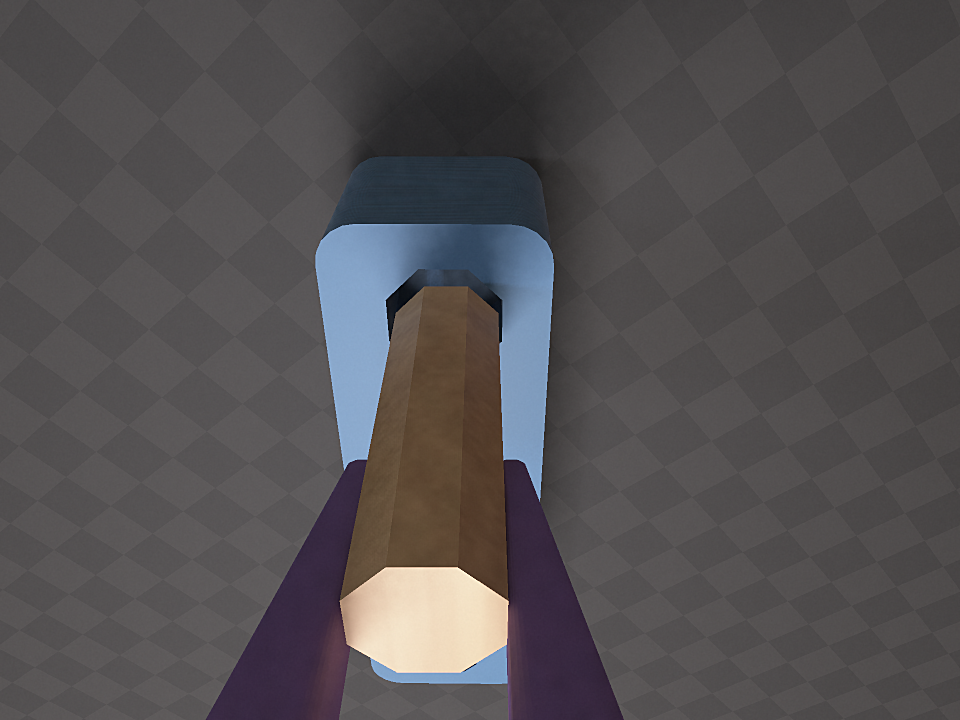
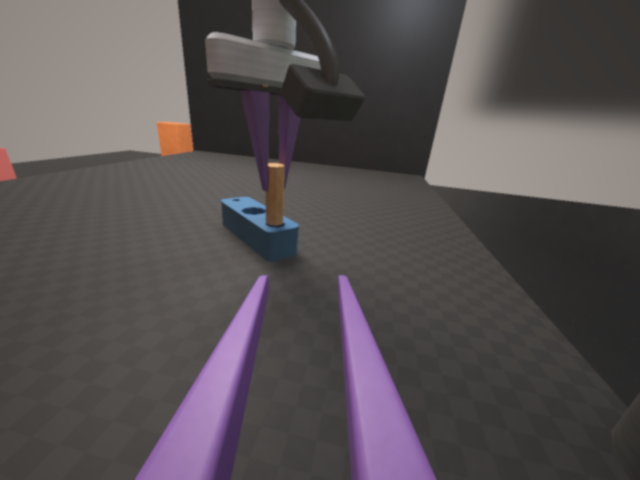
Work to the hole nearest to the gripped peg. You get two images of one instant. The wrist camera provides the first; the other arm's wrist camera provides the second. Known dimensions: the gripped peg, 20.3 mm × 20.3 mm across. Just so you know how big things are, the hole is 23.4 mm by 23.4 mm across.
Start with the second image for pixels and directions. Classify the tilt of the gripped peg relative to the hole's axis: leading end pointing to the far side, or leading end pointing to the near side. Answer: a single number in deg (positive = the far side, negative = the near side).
0

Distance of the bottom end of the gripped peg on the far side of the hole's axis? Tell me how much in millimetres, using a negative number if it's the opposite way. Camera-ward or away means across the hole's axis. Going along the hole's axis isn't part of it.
0.5

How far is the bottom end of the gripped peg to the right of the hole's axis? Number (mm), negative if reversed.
-1.1

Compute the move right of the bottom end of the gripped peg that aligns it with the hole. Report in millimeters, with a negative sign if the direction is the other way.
1.1
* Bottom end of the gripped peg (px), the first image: (447, 331)
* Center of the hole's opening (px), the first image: (444, 321)
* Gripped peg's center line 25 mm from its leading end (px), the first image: (441, 406)
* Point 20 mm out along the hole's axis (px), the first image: (438, 377)
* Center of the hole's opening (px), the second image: (275, 224)
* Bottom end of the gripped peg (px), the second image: (274, 222)
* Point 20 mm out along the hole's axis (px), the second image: (275, 208)
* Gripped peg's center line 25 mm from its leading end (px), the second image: (274, 202)
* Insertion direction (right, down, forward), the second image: [-0.08, 0.91, 0.41]
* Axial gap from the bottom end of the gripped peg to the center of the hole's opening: 2.4 mm
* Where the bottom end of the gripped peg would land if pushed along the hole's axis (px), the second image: (274, 223)
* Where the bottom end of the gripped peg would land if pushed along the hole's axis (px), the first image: (448, 325)
